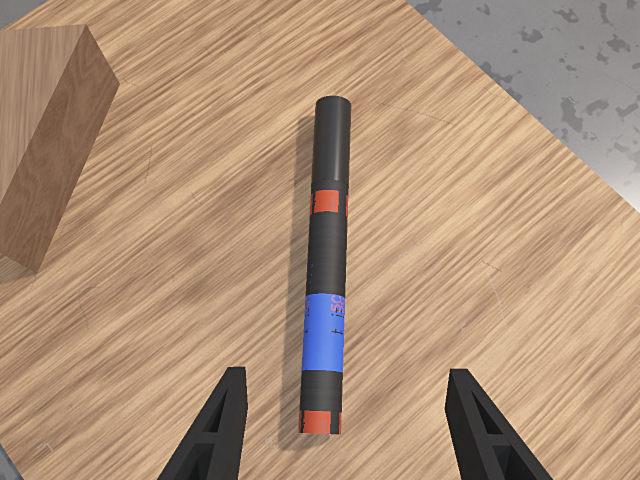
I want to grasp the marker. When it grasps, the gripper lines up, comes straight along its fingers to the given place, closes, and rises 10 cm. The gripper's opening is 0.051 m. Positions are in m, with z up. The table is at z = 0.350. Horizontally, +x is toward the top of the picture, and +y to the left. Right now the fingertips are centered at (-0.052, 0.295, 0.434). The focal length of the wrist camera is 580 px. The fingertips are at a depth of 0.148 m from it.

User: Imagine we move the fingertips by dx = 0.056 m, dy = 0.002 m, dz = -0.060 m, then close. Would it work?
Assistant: No
